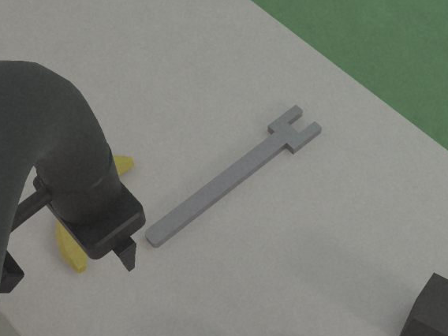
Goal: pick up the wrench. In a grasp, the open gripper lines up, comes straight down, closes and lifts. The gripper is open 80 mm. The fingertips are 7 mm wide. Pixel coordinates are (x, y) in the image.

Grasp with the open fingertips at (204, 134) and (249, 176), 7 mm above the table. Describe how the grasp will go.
It's held firmly, and lifts cleanly.
